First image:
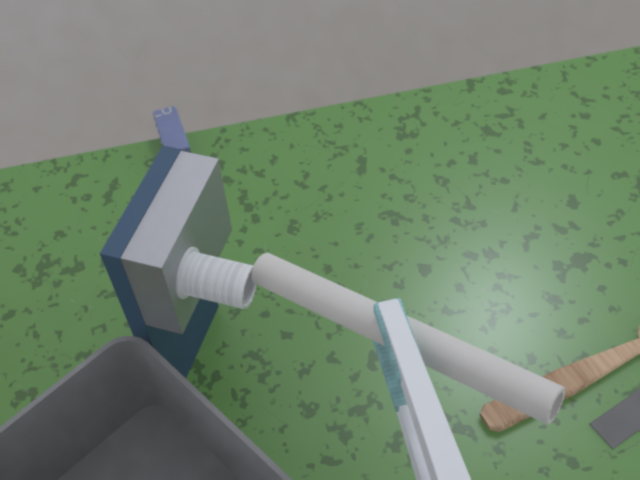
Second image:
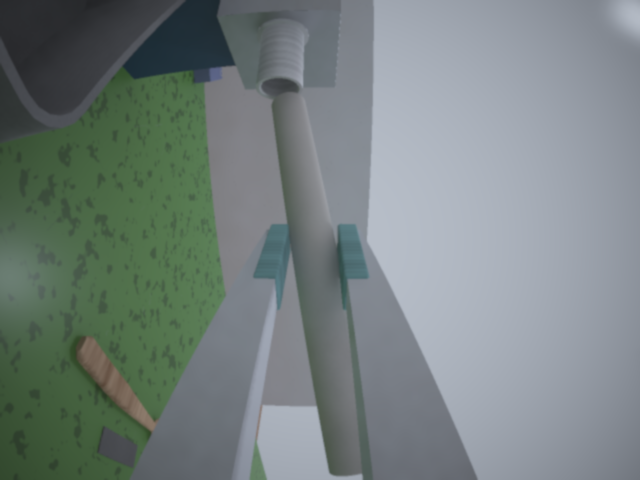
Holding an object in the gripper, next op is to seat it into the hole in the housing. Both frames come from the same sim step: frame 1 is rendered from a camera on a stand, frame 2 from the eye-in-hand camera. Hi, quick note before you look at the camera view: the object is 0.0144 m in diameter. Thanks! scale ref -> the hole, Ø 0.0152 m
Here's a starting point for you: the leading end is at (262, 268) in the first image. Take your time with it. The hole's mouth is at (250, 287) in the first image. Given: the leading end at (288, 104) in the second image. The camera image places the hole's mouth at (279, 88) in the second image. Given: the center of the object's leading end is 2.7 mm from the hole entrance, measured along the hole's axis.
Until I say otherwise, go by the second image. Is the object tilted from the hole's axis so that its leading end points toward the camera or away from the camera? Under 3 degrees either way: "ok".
away
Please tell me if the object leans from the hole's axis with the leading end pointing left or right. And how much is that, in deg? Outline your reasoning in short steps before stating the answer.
Leading end at (288, 104)
50 mm back along its center line: (305, 202)
If it were straight, that would be at (285, 219)
The difference has a component of 18.0 px right
At about 2.75 px/mm, that's 18.0 / 2.75 = 6.5 mm
Its tail end leans asin(6.5 / 50) = 7° that way, so its leading end points left
=> 7 degrees left
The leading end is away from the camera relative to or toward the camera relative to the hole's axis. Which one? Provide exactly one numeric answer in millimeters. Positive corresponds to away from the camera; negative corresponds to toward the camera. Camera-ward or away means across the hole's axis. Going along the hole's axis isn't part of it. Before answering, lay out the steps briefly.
The second image: leading end at (288, 104), hole at (279, 88)
The first image: leading end at (262, 268), hole at (250, 287)
Let g be the gap along the axis, d the offset away from the second image's camera, and s the offset to the right in the second image
s ≈ 4.1 mm
In the second image it looks 6.8 mm out along the axis: 0.85 g + 0.53 d - 0.01 s = 6.8
In the first image it looks -9.3 mm across the axis (down is positive): -0.78 d - 0.63 s = -9.3
Solving: g = 2.7 mm, d = 8.6 mm
=> 8.6
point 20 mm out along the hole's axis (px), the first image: (294, 298)
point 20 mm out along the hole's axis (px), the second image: (277, 132)
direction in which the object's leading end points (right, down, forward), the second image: [-0.17, -0.89, 0.42]
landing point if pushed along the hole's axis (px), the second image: (288, 99)
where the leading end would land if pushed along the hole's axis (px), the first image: (256, 267)
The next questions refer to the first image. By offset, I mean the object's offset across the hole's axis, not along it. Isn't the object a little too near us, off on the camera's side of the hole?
No
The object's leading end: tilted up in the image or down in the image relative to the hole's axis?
up
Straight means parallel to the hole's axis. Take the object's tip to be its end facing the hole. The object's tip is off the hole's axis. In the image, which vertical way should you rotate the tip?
Down
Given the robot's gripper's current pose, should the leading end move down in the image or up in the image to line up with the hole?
down
